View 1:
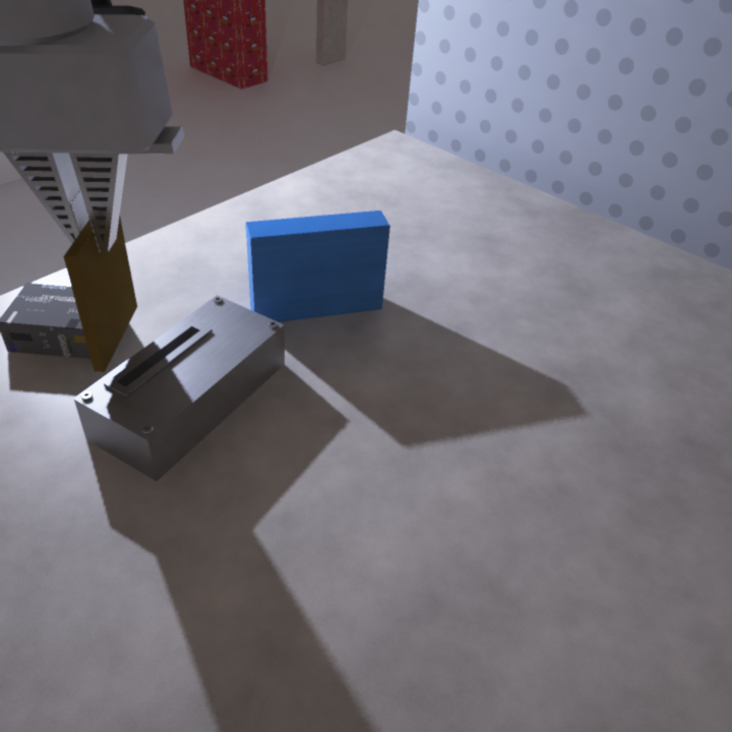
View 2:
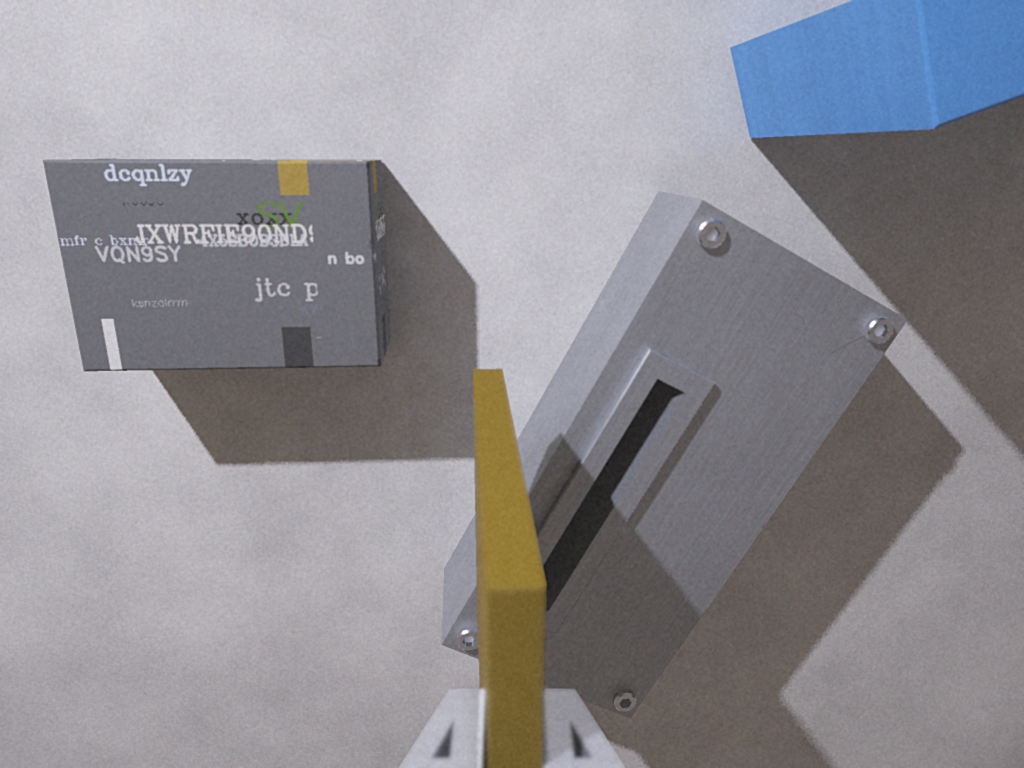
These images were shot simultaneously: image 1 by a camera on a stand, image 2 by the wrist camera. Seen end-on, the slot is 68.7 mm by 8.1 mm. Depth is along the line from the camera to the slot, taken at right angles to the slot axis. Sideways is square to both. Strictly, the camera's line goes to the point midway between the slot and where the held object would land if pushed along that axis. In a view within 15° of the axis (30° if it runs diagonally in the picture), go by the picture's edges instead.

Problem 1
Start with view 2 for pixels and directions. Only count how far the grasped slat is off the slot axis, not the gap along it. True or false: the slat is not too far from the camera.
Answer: True

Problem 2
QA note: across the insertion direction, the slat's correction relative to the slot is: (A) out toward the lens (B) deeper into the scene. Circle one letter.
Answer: B

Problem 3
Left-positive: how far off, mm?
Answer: 26.6 mm

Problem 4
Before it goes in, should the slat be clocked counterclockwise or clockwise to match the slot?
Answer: clockwise
